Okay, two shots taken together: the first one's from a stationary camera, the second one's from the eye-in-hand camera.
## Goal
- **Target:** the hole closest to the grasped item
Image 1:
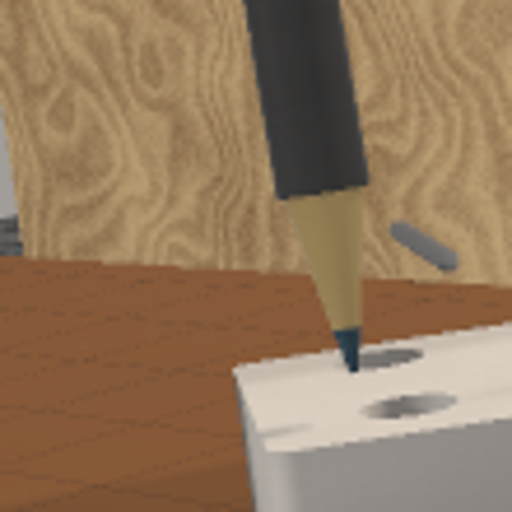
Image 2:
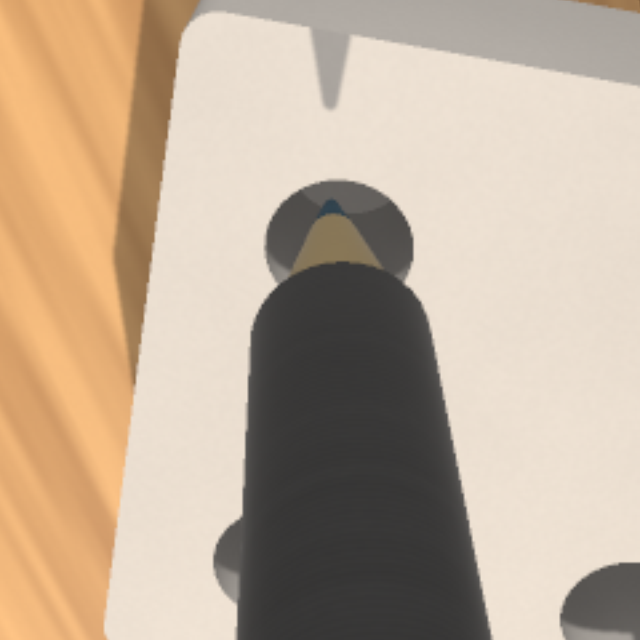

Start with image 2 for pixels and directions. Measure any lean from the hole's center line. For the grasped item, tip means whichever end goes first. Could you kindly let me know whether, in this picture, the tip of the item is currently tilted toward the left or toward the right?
The tip is tilted toward the left.
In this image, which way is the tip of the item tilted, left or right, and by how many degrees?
Left, 4.8 degrees
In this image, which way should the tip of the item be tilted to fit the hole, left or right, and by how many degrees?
Right, 4.8 degrees
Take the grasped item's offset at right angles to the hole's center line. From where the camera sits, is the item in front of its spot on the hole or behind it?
in front
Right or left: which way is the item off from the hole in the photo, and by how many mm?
Left, 1 mm
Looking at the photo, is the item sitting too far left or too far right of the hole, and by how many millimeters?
Too far left, 1 mm
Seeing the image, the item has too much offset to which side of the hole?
The left
